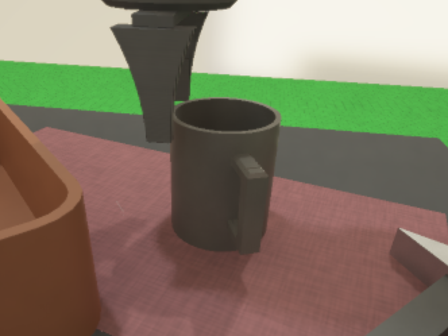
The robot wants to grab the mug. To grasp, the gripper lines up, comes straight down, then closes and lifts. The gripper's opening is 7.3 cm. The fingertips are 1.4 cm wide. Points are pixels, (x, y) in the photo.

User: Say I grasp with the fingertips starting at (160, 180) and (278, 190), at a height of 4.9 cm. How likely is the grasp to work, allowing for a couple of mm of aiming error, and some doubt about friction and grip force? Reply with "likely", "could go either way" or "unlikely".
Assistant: could go either way
